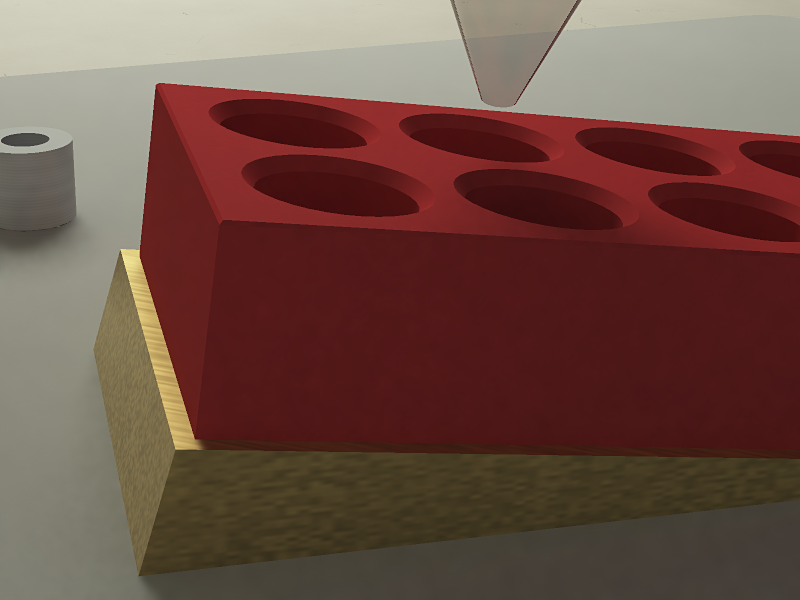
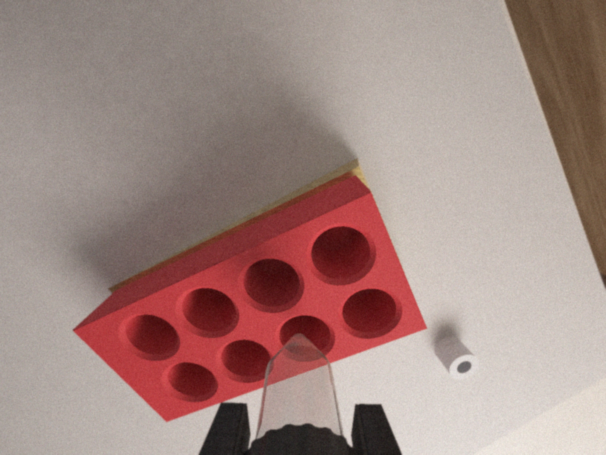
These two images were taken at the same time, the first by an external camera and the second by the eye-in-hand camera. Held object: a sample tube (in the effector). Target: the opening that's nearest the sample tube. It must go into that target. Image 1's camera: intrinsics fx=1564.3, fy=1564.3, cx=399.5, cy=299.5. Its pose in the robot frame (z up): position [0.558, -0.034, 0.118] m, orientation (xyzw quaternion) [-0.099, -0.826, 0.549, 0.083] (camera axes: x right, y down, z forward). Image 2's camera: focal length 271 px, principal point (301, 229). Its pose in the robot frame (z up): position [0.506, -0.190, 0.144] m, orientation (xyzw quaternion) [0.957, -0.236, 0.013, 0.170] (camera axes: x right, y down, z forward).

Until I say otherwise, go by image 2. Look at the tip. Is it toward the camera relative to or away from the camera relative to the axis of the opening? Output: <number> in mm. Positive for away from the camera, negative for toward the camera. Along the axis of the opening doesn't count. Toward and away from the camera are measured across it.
-8
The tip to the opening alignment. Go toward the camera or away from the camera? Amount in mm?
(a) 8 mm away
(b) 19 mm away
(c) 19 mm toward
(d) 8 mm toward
a
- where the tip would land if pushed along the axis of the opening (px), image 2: (299, 325)
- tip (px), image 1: (498, 99)
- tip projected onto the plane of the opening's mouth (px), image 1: (489, 150)
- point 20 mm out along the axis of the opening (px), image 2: (305, 377)
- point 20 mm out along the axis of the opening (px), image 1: (502, 18)
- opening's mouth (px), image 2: (304, 339)
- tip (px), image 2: (298, 339)
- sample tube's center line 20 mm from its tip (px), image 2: (299, 374)
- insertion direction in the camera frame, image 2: [0.01, -0.37, 0.93]
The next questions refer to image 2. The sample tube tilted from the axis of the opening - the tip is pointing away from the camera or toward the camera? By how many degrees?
11 degrees away
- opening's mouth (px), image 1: (481, 137)
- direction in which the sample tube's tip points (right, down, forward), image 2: [-0.01, -0.20, 0.98]
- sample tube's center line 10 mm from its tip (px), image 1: (506, 41)
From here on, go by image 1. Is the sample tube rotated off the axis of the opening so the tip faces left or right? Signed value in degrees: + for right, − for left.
+2
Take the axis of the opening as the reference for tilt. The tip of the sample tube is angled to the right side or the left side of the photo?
It is angled to the right side.
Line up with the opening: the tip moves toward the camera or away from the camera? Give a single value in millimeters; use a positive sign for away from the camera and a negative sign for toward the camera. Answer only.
+8
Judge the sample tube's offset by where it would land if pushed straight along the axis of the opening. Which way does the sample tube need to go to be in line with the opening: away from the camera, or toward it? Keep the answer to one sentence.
It needs to go away from the camera.
